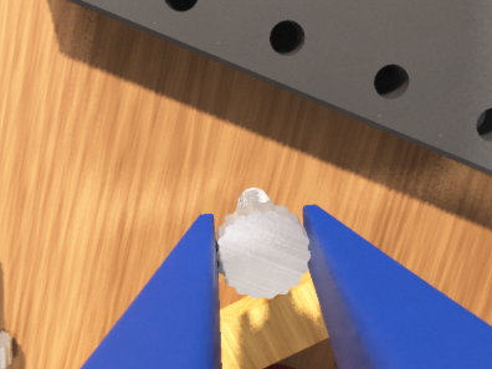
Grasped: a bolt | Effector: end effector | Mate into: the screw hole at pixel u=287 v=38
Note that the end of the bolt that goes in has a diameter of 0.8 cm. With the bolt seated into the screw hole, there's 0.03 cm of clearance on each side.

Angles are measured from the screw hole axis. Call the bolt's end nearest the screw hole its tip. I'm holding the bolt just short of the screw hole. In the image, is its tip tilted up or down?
Up
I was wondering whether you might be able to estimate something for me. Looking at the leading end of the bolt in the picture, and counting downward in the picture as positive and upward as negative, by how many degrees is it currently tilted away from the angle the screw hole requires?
-4°
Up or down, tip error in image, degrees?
Up 4°
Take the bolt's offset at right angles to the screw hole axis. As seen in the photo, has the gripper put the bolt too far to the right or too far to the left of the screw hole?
It has put it too far to the left.
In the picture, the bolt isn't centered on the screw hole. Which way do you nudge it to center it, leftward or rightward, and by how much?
Rightward, 8.0 mm
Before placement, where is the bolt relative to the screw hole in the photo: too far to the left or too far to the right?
It's too far to the left.
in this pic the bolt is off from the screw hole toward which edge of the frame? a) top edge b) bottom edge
b
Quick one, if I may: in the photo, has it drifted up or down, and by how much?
Down, 38.8 mm
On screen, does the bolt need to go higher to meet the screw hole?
Yes
